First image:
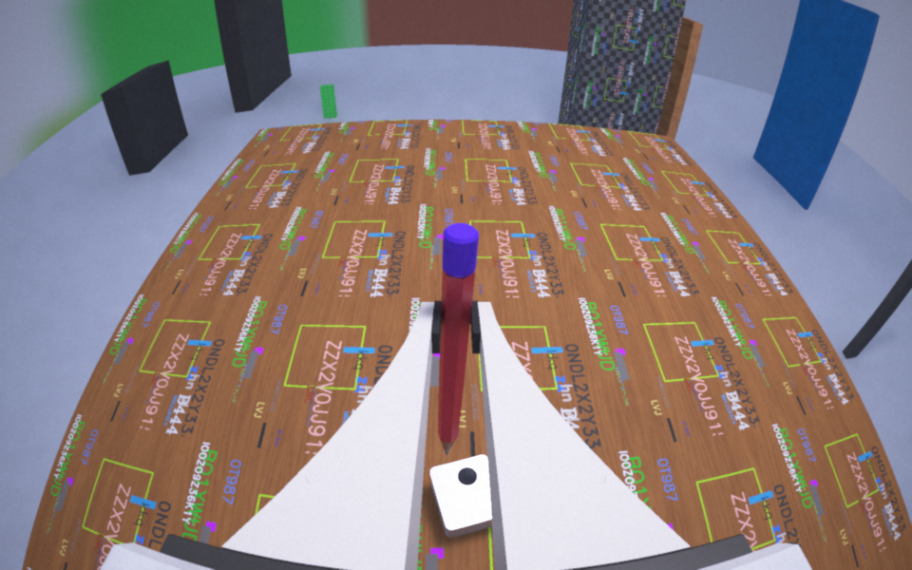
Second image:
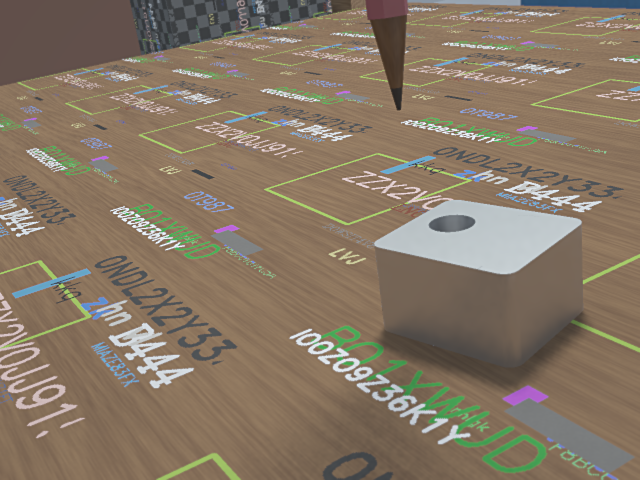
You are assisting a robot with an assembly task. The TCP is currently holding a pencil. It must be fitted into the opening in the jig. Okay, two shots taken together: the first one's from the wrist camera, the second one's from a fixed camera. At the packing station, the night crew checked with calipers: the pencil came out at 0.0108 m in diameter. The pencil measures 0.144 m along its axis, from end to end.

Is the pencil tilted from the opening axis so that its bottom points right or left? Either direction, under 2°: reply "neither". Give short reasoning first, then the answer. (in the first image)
Bottom at [446, 454]
50 mm back along its center line: [449, 406]
If it were straight, that would be at [446, 412]
The difference has a component of 2.6 px right
At about 2.2 px/mm, that's 2.6 / 2.2 = 1.2 mm
Its upper end leans asin(1.2 / 50) = 1° that way, so its bottom points left
=> neither

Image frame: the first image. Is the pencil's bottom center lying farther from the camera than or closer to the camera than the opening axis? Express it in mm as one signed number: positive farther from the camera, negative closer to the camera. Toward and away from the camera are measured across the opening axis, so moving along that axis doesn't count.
0.1

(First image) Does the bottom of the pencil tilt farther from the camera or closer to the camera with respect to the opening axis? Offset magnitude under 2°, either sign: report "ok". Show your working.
Bottom at [446, 454]
50 mm back along its center line: [449, 406]
If it were straight, that would be at [446, 412]
The difference has a component of 6.0 px farther from the camera
At about 1.9 px/mm, that's 6.0 / 1.9 = 3.2 mm
Its upper end leans asin(3.2 / 50) = 4° that way, so its bottom points closer to the camera
=> closer

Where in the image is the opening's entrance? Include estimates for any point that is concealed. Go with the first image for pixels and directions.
[467, 476]

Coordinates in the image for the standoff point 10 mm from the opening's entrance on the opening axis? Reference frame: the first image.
[468, 470]

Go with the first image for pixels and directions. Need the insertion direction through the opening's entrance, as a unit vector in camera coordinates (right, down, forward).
[-0.02, 0.72, 0.70]

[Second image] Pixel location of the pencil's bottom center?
[399, 110]

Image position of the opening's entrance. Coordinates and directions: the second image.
[451, 223]

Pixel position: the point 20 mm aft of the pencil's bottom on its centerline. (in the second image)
[389, 29]

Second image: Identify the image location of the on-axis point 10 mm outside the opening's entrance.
[449, 188]

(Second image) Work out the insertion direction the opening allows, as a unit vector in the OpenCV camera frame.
[0.14, 0.92, 0.37]

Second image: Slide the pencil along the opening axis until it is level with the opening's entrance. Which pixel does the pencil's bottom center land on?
[411, 236]

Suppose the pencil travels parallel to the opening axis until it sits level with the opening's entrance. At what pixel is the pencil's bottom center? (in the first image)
[446, 474]

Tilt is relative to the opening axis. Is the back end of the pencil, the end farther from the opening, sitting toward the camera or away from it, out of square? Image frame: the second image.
Away from it

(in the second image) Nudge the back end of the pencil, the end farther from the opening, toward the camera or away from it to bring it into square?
Toward the camera
